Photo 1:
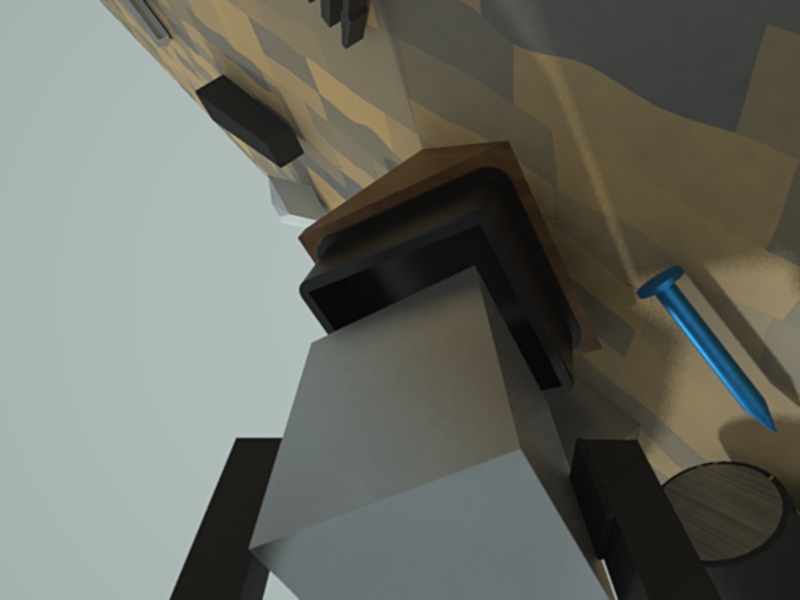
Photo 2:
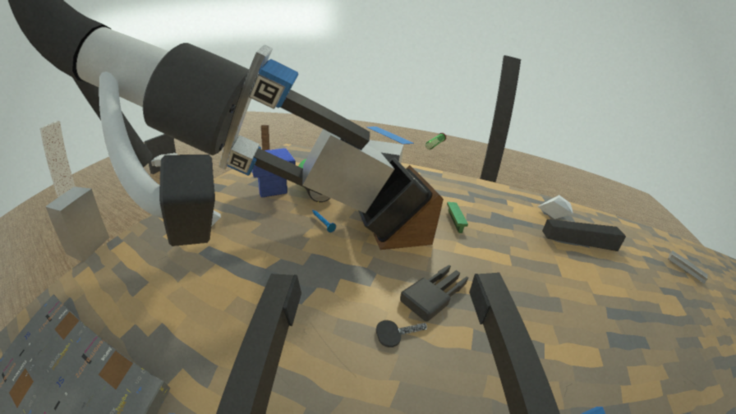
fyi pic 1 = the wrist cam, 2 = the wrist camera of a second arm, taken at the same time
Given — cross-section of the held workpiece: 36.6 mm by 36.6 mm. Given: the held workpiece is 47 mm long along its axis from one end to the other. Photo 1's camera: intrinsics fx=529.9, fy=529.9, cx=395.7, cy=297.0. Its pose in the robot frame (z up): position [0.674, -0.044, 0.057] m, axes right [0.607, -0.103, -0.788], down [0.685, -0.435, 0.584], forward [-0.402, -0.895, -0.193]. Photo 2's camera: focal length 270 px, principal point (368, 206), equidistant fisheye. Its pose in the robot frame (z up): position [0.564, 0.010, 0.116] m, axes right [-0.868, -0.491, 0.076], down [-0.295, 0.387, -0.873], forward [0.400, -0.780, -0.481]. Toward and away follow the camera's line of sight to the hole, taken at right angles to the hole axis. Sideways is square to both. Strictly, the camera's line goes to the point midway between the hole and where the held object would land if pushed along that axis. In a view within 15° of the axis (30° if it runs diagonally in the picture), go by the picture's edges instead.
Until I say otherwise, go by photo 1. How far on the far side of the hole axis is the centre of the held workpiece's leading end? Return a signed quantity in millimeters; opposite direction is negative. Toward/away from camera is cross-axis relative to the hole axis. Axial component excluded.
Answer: 2.9

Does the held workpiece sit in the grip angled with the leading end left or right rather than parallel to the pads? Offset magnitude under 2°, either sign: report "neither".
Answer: neither

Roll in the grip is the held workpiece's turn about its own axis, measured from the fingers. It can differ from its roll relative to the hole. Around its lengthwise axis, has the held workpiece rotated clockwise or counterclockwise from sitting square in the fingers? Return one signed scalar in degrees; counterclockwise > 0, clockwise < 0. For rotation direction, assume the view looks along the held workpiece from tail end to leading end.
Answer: 28.0

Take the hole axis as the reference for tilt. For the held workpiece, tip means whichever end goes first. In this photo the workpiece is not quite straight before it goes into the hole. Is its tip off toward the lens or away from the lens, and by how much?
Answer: Away from the lens, 8.1°
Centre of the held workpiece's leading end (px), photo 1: (432, 373)
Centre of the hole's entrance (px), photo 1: (433, 338)
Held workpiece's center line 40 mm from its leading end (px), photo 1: (441, 540)
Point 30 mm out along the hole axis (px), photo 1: (401, 444)
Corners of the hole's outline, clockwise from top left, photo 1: (307, 292), (480, 223), (562, 386), (399, 423)
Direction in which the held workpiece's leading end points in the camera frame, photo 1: [0.03, -0.47, 0.88]
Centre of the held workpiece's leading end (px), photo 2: (373, 180)
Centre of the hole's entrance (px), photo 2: (380, 189)
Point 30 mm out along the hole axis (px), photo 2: (351, 163)
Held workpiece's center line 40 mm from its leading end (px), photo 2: (324, 156)
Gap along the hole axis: 7.5 mm
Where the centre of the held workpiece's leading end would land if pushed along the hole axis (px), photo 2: (379, 186)
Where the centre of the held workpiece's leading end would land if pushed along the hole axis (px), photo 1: (438, 350)
